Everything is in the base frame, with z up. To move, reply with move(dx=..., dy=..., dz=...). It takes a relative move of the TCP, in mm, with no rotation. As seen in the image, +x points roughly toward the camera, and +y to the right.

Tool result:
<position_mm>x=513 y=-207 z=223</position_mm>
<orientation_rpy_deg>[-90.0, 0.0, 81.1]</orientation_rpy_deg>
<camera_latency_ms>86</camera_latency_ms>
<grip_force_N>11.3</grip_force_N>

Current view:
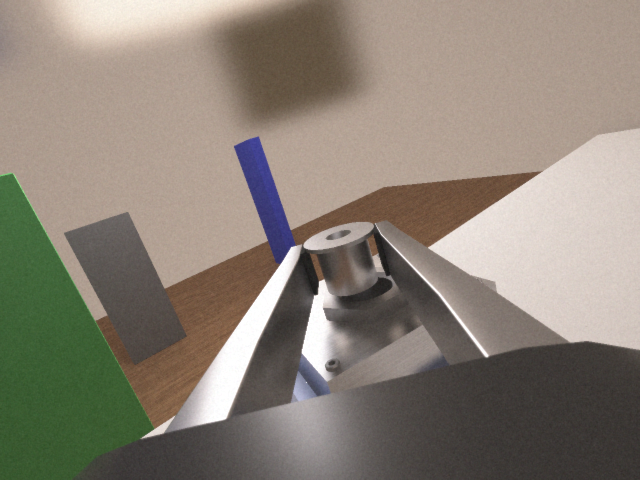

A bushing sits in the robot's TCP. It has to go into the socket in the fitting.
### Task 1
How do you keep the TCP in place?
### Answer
move(dx=0, dy=0, dz=0)
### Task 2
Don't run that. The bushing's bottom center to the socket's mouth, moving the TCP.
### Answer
move(dx=1, dy=6, dz=-3)
